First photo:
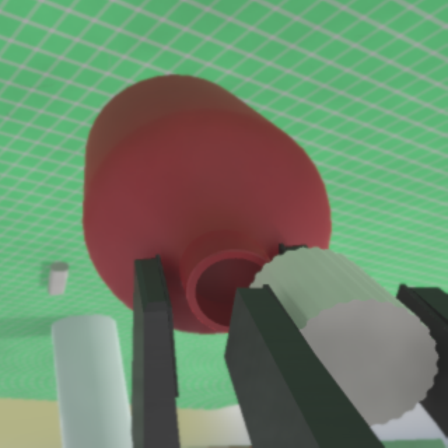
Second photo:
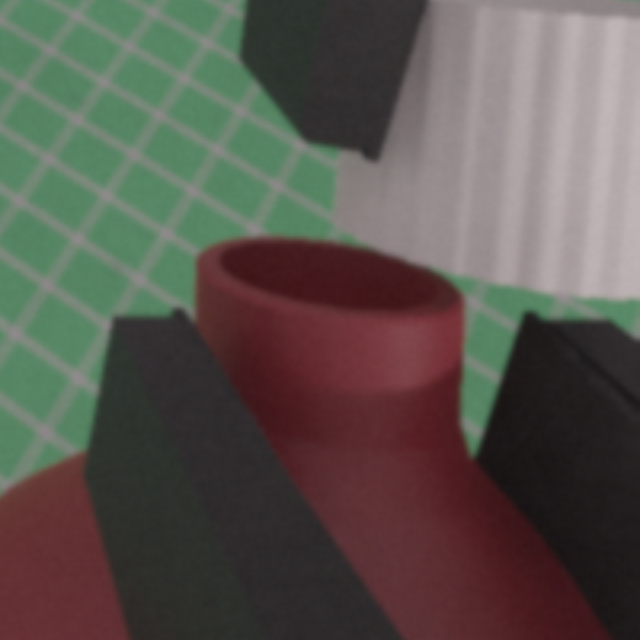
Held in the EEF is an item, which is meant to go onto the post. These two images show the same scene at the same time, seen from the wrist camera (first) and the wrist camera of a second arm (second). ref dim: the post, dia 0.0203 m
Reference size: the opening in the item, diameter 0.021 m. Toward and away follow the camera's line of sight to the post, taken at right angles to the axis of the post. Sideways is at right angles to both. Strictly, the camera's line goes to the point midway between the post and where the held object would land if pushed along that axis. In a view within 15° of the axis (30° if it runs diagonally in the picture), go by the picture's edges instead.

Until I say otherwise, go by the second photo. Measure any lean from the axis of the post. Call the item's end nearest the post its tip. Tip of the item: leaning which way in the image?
Left

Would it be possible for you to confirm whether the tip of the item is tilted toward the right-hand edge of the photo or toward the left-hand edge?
It is tilted toward the left-hand edge.

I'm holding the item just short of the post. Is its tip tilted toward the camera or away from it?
Toward the camera.

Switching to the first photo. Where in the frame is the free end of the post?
(234, 293)

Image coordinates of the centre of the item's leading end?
(308, 302)

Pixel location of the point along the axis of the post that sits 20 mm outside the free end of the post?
(261, 349)

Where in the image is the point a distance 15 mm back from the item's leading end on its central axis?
(344, 344)

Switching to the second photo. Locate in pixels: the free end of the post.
(324, 273)

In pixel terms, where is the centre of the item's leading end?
(499, 246)

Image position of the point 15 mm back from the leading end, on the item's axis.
(516, 70)

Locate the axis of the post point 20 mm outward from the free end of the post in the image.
(332, 41)

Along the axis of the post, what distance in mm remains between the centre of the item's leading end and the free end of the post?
2.7 mm

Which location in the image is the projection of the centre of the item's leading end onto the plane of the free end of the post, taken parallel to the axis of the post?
(498, 277)

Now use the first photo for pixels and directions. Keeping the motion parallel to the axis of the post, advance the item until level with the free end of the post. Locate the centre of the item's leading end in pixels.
(303, 295)
